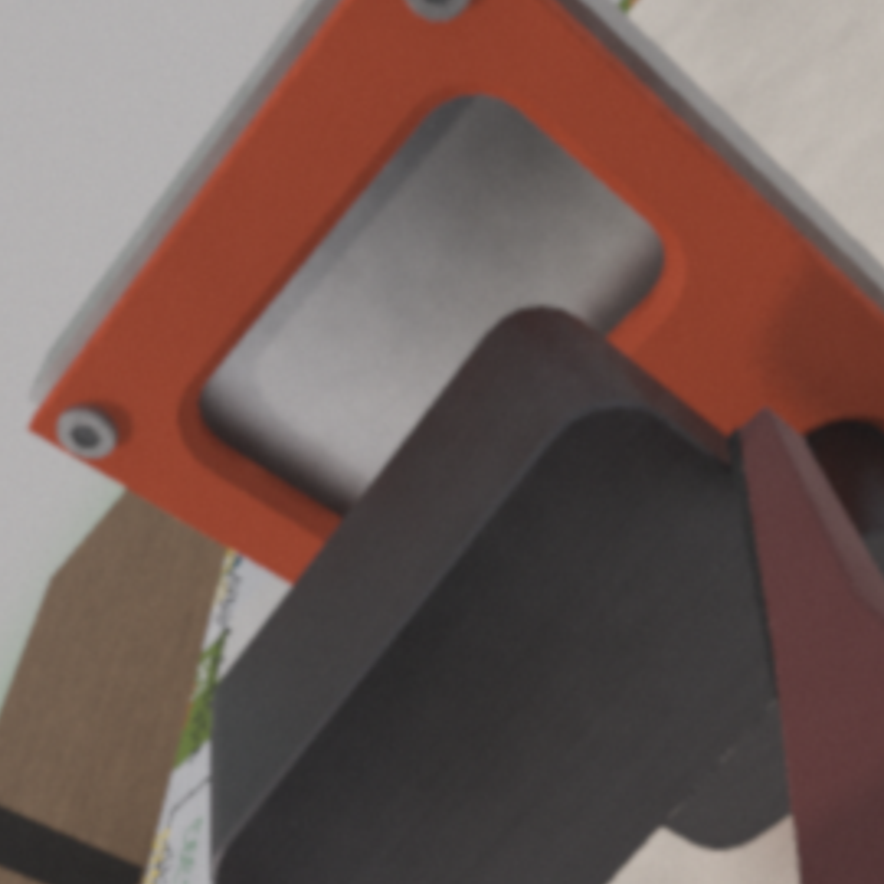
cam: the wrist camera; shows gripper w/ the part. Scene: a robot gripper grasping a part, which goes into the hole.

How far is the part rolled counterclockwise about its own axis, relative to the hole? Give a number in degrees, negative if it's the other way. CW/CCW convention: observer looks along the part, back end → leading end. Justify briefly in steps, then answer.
Across its leading end, its midline runs from (317, 790) to (654, 376)
Matched to the hole, that would run from (315, 790) to (655, 377)
So it's rolled about 0°
Answer: 0
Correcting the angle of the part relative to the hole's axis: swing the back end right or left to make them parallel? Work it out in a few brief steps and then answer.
Leading end at (477, 594)
20 mm back along its center line: (514, 692)
If it were straight, that would be at (477, 736)
The difference has a component of 34.6 px right
At about 11.07 px/mm, that's 34.6 / 11.07 = 3.1 mm
Its back end leans asin(3.1 / 20) = 9° that way, so its leading end points left
Answer: left
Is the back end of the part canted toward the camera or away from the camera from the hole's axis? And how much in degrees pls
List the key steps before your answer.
Leading end at (477, 594)
20 mm back along its center line: (514, 692)
If it were straight, that would be at (477, 736)
The difference has a component of 38.0 px toward the camera
At about 7.79 px/mm, that's 38.0 / 7.79 = 4.9 mm
Its back end leans asin(4.9 / 20) = 14° that way, so its leading end points away from the camera
Answer: toward, 14°
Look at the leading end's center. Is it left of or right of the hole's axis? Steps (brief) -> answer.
Leading end at (477, 594), hole at (423, 353)
Gap along the axis ≈ 37.9 mm
Pushed straight in, it lands at (477, 393)
Its miss has a component of 54.3 px right
Scale that way ≈ 8.31 px/mm
Offset = 54.3 / 8.31 = 6.5 mm
Answer: right
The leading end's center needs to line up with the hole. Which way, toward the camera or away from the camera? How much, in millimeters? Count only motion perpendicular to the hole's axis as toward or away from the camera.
toward, 5.2 mm
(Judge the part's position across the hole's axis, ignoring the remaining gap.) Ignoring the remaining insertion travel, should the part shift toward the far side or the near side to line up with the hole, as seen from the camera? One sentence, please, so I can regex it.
It should shift toward the near side.
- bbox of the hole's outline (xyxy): [171, 71, 694, 567]
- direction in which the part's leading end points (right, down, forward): [-0.23, -0.48, 0.85]
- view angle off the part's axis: 28°
